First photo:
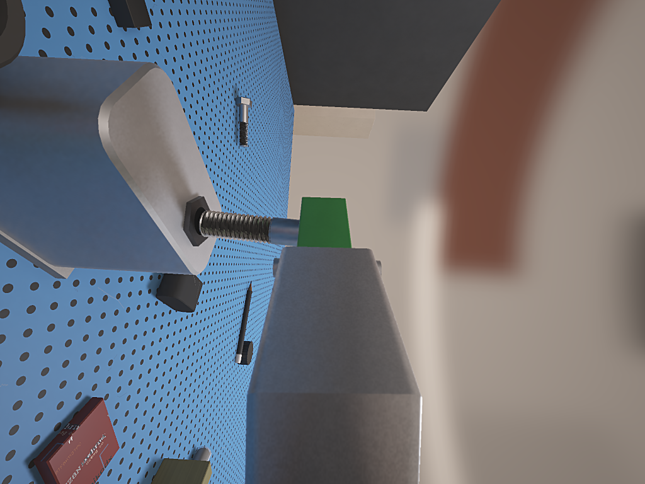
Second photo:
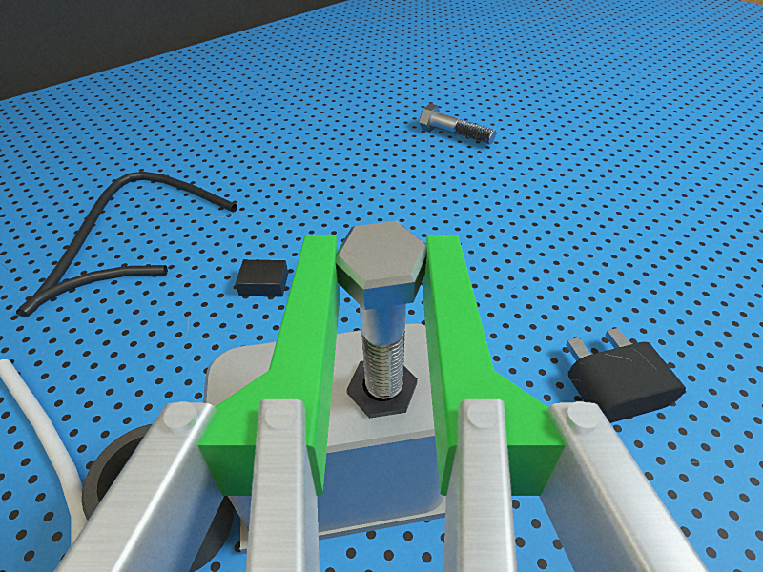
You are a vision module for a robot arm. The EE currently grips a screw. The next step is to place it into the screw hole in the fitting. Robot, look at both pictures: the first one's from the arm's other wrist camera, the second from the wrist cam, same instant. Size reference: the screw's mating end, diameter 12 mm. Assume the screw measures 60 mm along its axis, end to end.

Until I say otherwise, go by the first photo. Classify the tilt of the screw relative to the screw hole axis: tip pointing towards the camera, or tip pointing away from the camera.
away
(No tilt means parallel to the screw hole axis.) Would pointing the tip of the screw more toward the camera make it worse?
No
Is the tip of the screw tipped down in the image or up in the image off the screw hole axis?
up
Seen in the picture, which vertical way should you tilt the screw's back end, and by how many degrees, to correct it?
Up, 3°
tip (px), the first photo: x=205, y=223
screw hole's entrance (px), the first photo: x=201, y=221
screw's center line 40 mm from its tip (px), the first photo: x=294, y=232
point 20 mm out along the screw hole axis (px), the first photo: x=246, y=223
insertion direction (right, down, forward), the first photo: [-1.00, -0.06, 0.01]
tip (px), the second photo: x=384, y=382
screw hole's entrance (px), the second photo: x=382, y=384
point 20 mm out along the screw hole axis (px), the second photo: x=382, y=345
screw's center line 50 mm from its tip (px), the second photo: x=382, y=279
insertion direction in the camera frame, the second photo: [0.01, 0.69, 0.72]
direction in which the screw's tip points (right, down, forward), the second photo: [0.01, 0.63, 0.78]
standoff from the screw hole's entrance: 2 mm
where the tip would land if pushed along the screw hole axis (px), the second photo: x=384, y=386
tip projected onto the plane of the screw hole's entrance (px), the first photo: x=200, y=223
